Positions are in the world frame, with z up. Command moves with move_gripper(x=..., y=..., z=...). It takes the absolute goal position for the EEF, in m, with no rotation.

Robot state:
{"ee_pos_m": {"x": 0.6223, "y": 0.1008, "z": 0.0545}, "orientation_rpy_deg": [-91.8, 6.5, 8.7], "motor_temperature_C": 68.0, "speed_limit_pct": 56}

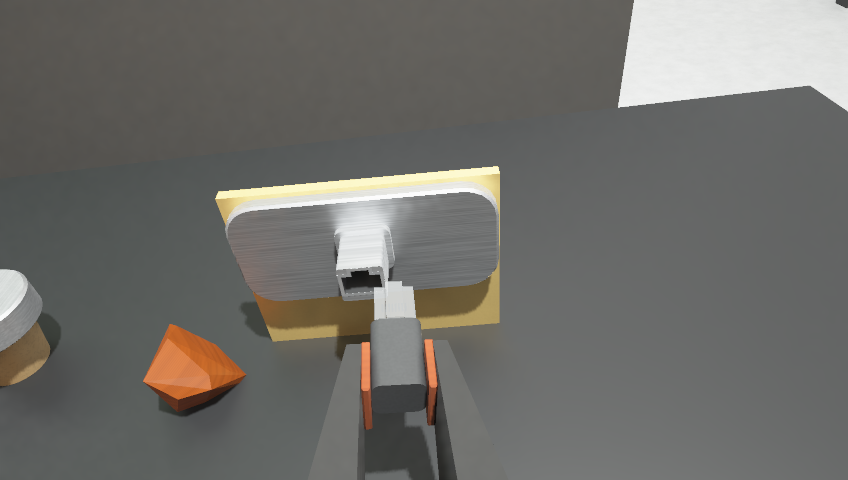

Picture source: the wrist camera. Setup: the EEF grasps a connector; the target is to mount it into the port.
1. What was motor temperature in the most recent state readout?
68.0 C
